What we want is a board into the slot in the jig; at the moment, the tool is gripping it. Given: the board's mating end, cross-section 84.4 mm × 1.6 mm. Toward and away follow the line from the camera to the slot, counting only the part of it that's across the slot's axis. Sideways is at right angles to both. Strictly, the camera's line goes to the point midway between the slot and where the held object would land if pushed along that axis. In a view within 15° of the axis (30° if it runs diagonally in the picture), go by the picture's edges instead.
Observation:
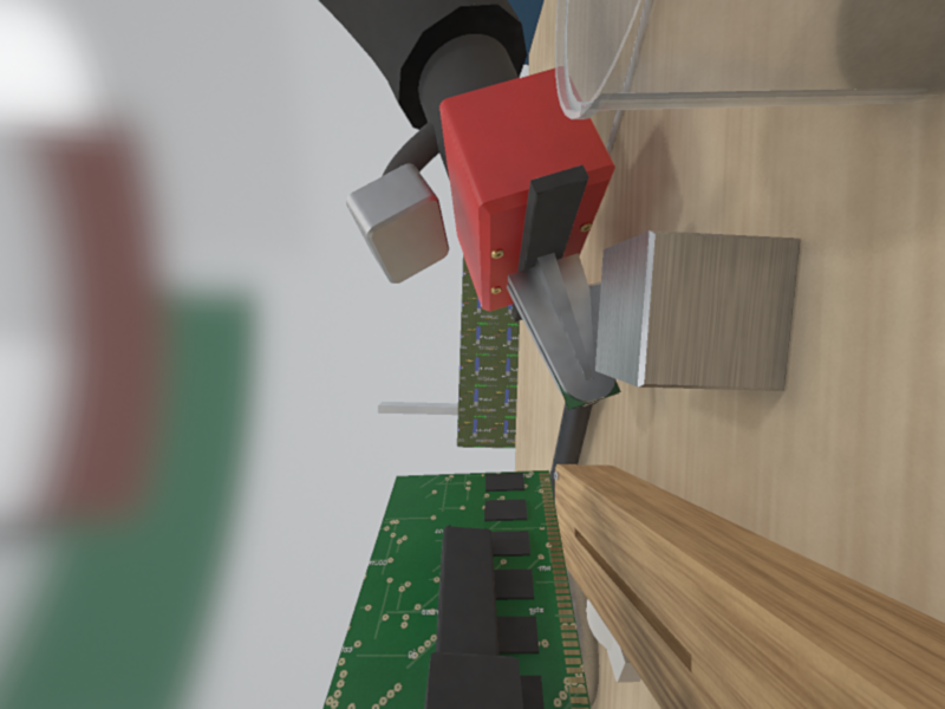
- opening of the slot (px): (614, 577)
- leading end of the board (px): (566, 567)
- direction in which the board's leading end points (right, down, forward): [0.99, -0.06, -0.09]
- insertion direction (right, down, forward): [1.00, 0.03, 0.06]
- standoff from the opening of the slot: 20 mm
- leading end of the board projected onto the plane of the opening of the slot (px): (633, 567)

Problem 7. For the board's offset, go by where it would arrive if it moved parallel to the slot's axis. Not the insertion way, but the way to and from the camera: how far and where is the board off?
16 mm too close to the camera

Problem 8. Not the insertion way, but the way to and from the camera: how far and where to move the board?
16 mm farther from the camera

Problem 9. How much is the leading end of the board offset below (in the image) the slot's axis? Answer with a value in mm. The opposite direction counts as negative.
-3

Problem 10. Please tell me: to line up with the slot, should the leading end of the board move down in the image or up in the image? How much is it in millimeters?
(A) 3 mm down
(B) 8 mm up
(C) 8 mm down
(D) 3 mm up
A

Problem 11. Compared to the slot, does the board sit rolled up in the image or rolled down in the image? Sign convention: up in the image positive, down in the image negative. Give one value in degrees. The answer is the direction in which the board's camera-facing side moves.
-28

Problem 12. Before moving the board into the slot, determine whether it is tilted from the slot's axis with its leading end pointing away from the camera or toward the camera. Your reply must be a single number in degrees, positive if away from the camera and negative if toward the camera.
-10

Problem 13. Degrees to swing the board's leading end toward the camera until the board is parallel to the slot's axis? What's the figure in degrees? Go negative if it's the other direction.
-10

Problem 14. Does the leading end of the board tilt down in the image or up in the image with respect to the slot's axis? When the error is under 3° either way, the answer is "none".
none
